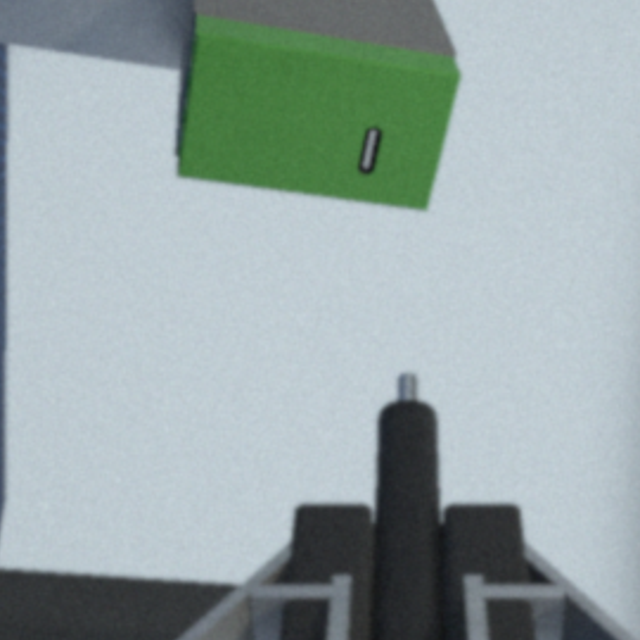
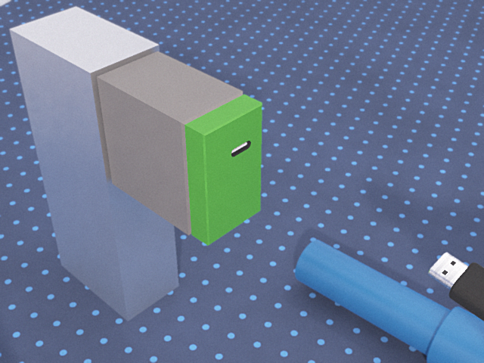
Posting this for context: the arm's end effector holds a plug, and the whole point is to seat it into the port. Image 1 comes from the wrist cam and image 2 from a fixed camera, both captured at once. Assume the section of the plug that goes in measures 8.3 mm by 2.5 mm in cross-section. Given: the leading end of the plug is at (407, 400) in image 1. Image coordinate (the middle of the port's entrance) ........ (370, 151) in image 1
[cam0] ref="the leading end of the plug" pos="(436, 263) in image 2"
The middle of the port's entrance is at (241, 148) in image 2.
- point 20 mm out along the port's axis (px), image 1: (383, 208)
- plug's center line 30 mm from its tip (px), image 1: (407, 580)
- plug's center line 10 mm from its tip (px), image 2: (471, 285)
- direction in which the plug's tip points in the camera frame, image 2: [-0.72, -0.51, 0.47]
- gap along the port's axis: 69.1 mm
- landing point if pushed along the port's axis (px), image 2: (240, 156)
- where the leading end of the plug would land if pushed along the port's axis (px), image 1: (354, 148)
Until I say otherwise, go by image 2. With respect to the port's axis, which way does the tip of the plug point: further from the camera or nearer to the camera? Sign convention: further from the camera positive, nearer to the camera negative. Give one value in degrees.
-5.3
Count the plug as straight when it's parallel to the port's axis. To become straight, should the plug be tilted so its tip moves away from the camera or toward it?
It should be tilted so its tip moves away from the camera.
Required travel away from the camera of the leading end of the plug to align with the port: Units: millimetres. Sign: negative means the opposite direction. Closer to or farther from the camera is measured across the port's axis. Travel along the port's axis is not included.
-1.8
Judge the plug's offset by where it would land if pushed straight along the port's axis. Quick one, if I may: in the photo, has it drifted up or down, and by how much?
Down, 2.0 mm
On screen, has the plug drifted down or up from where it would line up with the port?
Down
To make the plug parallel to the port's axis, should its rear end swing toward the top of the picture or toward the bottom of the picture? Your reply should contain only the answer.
up
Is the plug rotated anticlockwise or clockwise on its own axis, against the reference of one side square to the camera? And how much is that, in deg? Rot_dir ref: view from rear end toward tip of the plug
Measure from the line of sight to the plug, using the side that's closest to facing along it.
clockwise, 32.6 deg
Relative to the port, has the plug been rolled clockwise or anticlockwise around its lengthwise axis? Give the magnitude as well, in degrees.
anticlockwise, 12.4 deg
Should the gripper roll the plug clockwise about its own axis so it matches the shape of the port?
yes
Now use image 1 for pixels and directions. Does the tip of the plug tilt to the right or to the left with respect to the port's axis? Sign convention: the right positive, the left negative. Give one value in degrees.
6.9
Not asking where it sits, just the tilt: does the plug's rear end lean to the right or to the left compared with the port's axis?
left
